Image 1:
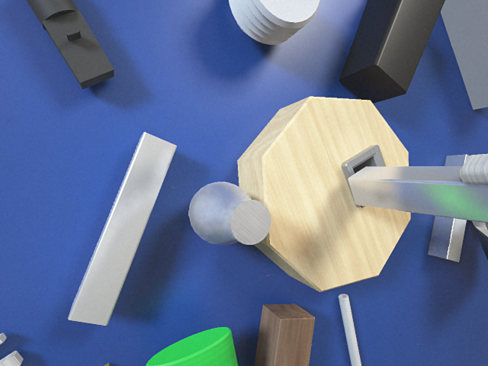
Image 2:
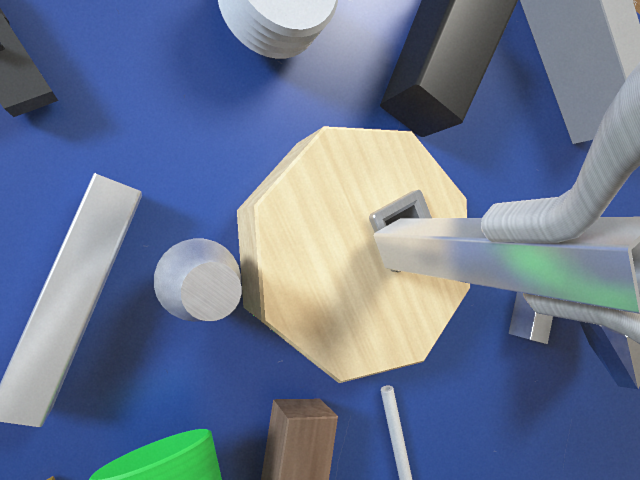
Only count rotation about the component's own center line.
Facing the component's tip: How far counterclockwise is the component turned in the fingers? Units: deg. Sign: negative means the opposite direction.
17

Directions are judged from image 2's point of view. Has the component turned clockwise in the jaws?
Yes
